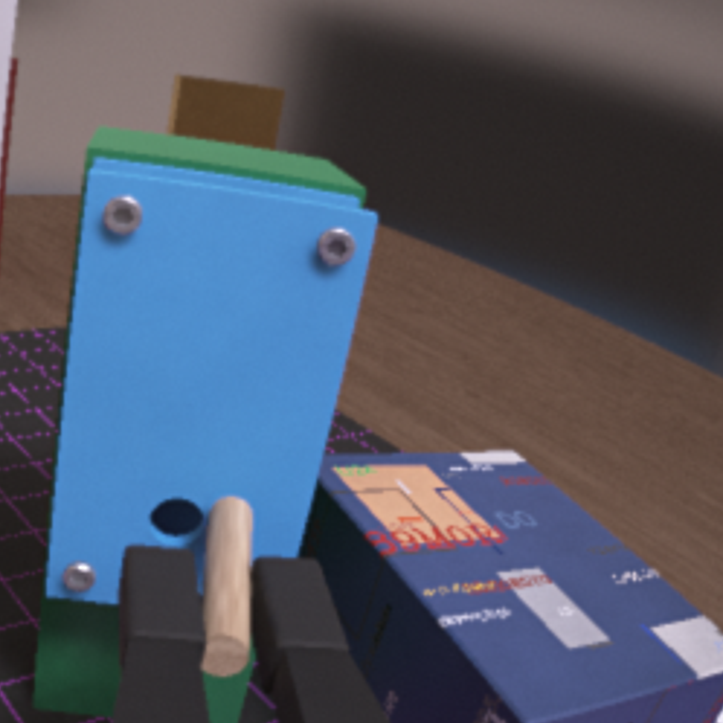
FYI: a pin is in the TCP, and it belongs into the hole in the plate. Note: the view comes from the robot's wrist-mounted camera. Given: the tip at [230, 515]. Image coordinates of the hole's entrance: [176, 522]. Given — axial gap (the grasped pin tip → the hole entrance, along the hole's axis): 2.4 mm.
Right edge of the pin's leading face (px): [252, 514]
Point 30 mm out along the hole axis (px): [182, 637]
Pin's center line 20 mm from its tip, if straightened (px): [241, 588]
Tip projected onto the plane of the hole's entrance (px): [229, 507]
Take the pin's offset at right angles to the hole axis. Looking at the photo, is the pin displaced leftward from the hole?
No
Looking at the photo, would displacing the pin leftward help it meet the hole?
Yes
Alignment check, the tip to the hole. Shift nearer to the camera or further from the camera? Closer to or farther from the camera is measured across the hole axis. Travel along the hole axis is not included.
Further
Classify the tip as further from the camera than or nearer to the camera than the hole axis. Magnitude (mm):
1.7 mm nearer
